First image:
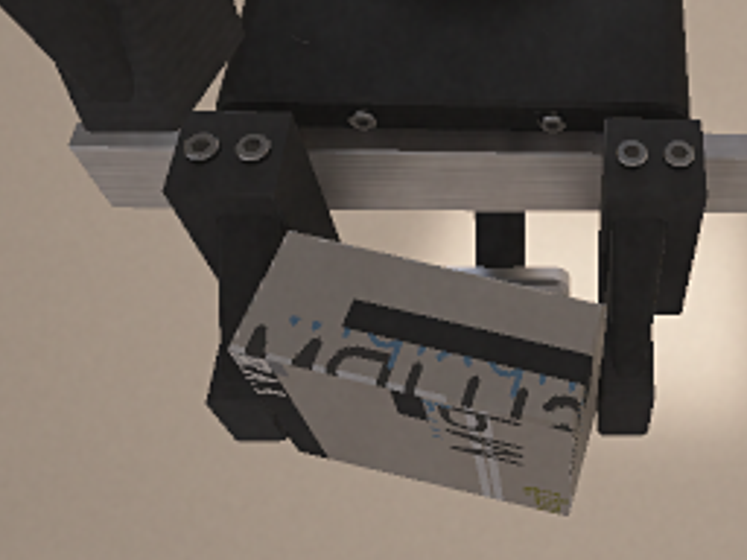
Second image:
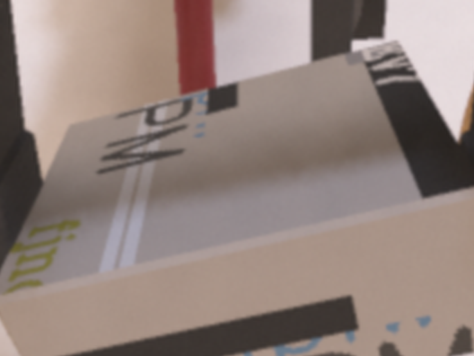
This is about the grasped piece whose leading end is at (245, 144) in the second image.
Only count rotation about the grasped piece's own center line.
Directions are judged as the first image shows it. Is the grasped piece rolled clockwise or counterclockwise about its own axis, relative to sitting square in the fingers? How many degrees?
clockwise, 14°
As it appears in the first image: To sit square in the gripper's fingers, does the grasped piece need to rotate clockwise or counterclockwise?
counterclockwise
